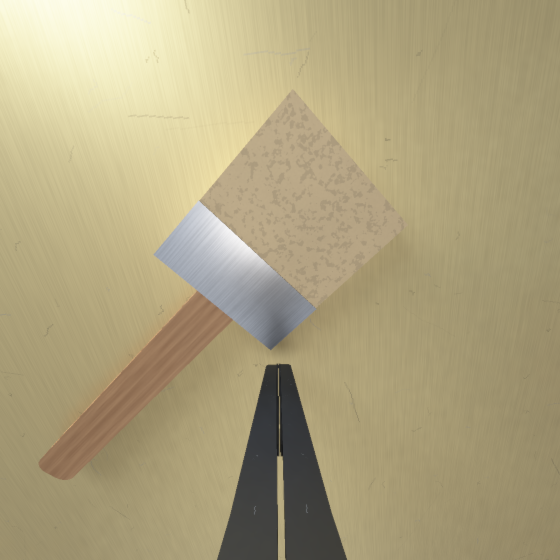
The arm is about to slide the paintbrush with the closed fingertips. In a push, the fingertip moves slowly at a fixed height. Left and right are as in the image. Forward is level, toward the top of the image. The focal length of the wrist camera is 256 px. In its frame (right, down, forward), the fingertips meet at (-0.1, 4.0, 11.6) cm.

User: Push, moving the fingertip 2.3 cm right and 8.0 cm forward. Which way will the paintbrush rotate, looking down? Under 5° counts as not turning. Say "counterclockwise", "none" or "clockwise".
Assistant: counterclockwise

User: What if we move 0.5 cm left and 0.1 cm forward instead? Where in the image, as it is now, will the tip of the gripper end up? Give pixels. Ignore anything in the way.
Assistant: (268, 366)

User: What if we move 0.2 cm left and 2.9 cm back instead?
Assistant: (275, 417)

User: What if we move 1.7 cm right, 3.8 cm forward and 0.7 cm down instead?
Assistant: (318, 284)
